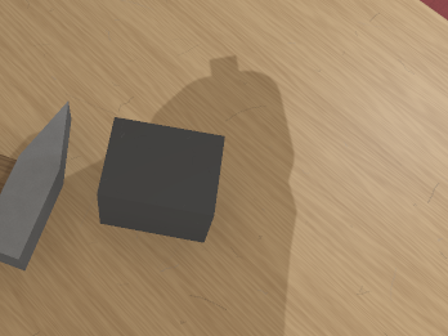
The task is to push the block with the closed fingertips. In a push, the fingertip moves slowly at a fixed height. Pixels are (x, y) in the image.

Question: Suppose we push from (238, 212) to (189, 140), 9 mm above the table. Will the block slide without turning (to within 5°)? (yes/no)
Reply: no
